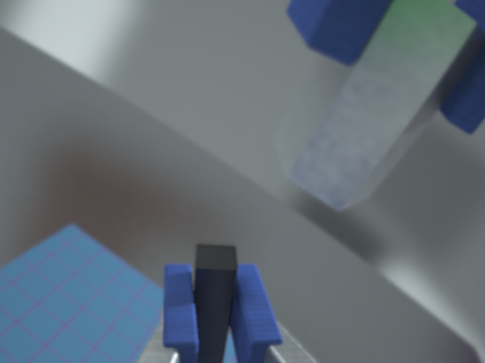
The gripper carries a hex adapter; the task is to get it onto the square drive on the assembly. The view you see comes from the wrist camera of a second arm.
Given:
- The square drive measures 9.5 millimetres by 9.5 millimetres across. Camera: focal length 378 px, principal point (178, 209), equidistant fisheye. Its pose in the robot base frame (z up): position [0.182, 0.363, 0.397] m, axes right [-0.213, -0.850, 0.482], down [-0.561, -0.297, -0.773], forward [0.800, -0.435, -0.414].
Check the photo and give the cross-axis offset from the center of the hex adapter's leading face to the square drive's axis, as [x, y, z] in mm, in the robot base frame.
[14.9, 10.2, -6.8]

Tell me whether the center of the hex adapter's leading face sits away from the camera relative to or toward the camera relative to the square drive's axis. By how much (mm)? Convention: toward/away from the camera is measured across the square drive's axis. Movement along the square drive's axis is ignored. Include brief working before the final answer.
Leading end at (320, 168), square drive at (216, 256)
Gap along the axis ≈ 27.2 mm
Pushed straight on, it lands at (293, 290)
Its miss has a component of 21.5 px toward the camera
Scale that way ≈ 2.84 px/mm
Offset = 21.5 / 2.84 = 7.6 mm
So: toward, 7.6 mm

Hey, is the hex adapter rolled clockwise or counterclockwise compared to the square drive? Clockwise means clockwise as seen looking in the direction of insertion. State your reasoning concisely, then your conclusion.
Across its leading end, its midline runs from (274, 140) to (363, 197)
Matched to the square drive, that would run from (272, 150) to (362, 186)
So it's rolled about 21° clockwise
So: clockwise

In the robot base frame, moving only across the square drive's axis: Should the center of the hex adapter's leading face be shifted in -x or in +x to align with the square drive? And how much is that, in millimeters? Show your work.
Move right ≈ -17.8 mm, along [-0.46, -0.77, 0.44]
Move away from the camera ≈ 7.6 mm, along [0.88, -0.45, 0.14]
x: -17.8 × -0.46 + 7.6 × 0.88 = 14.9 mm
So: +x, 14.9 mm

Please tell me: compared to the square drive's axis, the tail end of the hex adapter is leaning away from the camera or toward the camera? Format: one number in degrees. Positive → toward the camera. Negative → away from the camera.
13

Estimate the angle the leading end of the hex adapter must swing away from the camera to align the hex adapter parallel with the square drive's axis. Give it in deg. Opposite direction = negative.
-13

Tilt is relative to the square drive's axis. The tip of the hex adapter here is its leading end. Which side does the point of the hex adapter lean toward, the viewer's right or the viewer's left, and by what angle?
The viewer's left, 20°

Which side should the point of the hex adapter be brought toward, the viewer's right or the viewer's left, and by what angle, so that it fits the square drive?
The viewer's right, 20°

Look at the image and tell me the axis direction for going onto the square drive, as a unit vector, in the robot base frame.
[-0.09, -0.46, -0.88]

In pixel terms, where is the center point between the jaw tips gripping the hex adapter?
(385, 72)

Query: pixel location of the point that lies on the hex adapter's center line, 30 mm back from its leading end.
(418, 19)

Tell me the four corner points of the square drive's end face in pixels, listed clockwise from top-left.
(196, 243), (236, 245), (238, 270), (194, 268)

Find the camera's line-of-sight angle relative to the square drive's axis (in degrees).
54 degrees

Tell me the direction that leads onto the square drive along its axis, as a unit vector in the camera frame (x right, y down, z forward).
[-0.02, 0.87, 0.49]

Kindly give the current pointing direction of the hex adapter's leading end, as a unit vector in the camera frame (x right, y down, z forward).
[-0.29, 0.64, 0.71]
